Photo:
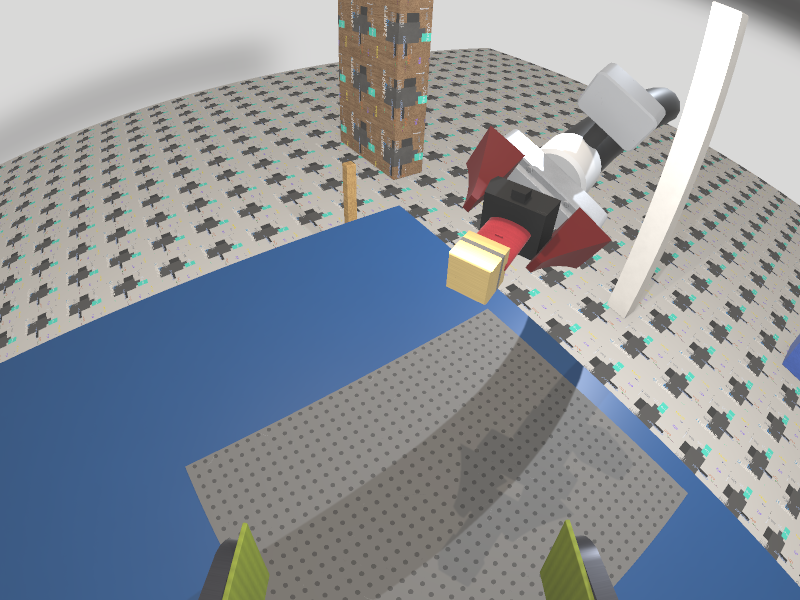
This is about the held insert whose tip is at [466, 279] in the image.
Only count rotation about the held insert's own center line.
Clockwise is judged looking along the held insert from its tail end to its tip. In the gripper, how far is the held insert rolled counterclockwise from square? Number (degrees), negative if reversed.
-24
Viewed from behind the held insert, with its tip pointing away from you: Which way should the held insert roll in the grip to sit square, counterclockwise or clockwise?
Counterclockwise
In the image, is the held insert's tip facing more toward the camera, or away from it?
Toward
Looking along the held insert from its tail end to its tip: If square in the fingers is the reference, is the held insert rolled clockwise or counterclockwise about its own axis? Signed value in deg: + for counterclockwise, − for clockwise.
-24
